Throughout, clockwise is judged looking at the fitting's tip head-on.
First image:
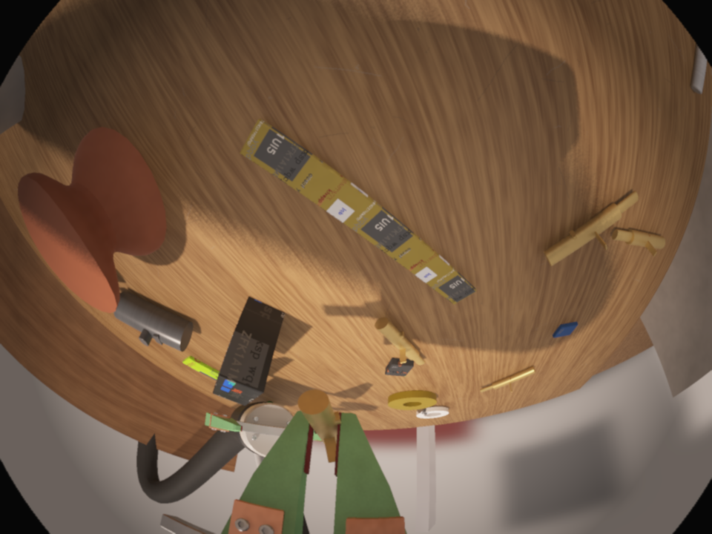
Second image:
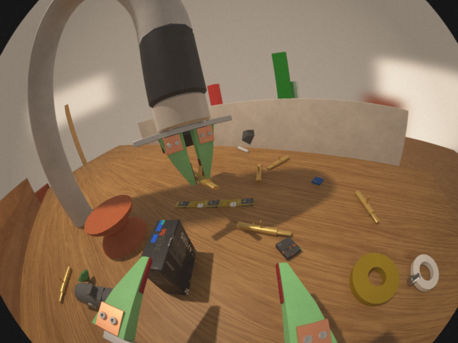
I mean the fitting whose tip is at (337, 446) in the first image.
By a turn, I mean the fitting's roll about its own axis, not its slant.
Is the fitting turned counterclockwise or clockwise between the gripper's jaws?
Clockwise
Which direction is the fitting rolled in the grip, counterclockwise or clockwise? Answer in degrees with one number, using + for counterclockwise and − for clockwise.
-14
